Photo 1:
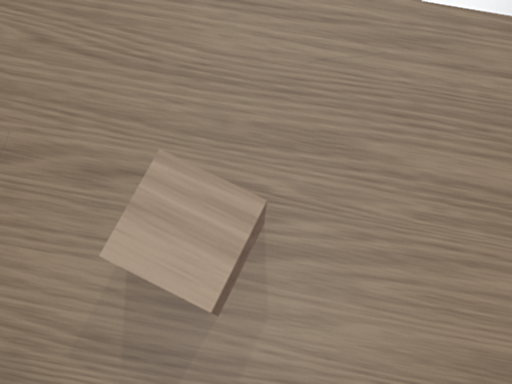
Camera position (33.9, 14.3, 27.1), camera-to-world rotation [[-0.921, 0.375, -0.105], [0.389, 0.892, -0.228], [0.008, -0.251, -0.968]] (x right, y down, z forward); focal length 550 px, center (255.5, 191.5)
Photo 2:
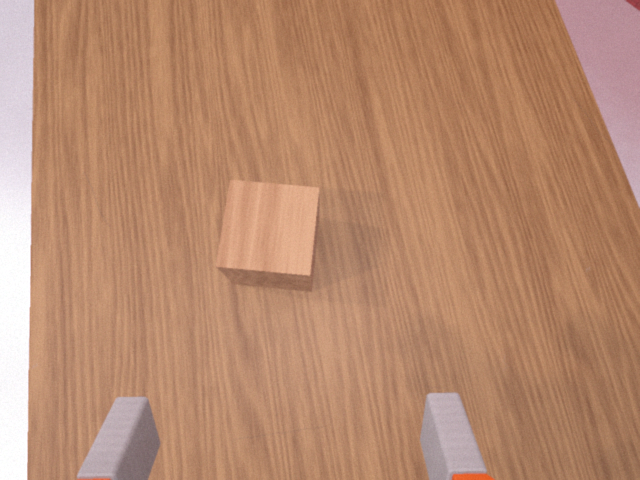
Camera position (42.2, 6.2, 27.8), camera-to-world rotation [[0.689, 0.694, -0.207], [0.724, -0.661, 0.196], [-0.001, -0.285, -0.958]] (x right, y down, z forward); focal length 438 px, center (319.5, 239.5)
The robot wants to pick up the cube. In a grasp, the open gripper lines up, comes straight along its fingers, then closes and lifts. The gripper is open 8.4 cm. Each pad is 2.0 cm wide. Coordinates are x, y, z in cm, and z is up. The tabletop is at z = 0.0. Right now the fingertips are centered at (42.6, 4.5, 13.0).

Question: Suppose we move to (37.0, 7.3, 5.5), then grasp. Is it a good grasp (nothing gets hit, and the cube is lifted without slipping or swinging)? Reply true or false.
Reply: false
